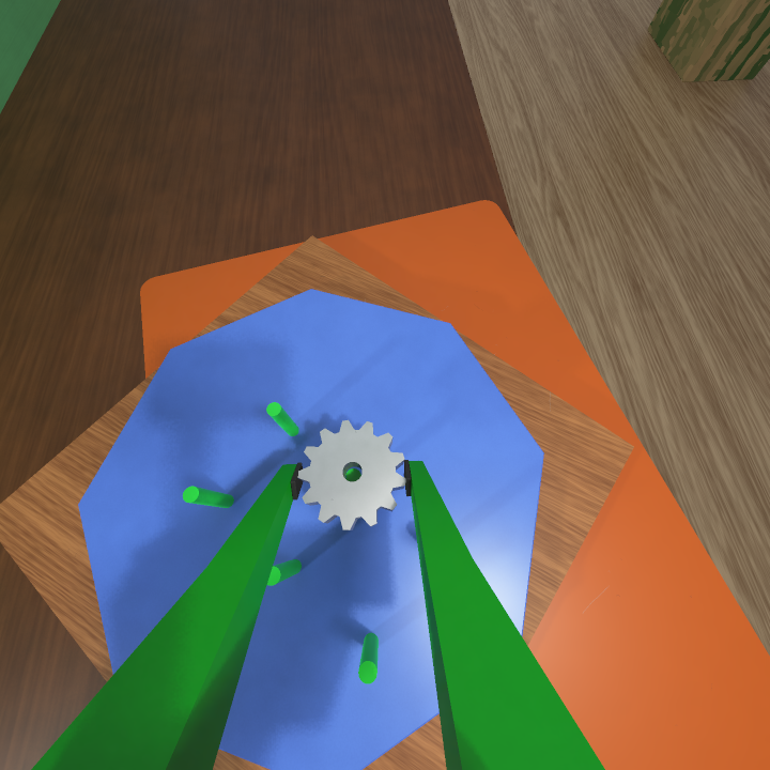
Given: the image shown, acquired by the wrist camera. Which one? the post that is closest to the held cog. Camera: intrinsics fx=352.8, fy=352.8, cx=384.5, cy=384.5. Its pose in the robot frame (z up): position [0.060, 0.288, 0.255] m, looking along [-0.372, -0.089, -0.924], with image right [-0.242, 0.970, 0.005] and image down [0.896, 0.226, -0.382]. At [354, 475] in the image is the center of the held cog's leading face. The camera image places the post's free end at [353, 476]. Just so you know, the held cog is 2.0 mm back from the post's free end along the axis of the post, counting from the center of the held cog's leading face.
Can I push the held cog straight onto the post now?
Not yet. Move the held cog 0.7 mm left. Then guide it straight on.
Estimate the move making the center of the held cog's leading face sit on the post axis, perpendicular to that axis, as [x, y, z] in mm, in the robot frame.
[0.1, -0.7, 0.0]
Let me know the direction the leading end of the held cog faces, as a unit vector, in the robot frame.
[0.00, 0.00, -1.00]
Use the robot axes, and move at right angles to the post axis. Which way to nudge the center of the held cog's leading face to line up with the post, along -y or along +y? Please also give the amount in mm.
-y, 0.7 mm
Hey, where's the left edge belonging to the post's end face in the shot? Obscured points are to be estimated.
[345, 476]
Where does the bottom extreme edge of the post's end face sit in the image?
[353, 484]
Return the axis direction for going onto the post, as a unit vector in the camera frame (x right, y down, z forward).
[0.00, 0.38, 0.92]
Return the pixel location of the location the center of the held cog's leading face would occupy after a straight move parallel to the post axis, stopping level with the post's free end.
[354, 476]
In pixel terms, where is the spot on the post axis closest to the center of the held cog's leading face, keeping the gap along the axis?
[353, 475]
